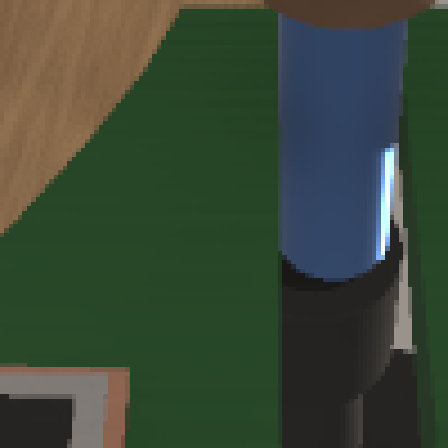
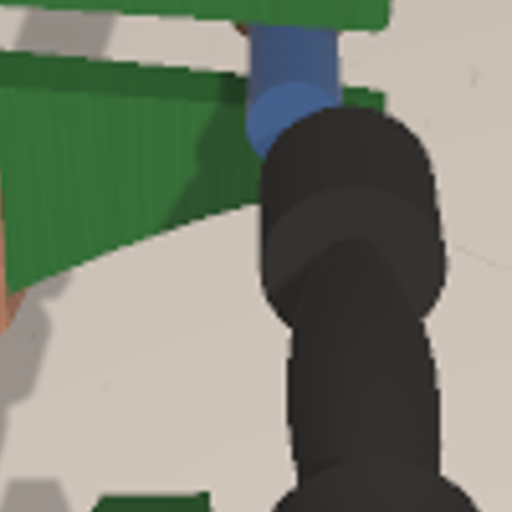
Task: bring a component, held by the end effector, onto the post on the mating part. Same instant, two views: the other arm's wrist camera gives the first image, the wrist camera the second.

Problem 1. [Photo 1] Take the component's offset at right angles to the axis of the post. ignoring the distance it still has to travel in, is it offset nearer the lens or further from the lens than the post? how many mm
further from the lens, 3.6 mm

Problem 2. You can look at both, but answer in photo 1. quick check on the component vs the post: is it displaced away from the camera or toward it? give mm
away from the camera, 3.6 mm

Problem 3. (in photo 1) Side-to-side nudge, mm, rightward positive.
1.3 mm

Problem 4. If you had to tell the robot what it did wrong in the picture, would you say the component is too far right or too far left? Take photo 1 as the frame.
I'd say it's too far left.
